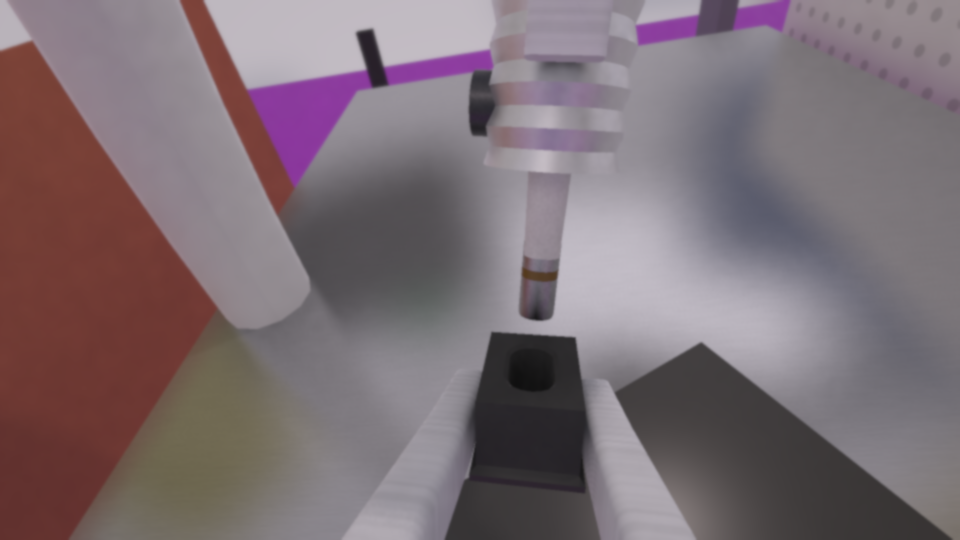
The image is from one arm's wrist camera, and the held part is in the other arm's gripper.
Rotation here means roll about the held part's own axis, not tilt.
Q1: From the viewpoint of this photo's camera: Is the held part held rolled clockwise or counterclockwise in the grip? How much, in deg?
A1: 0°
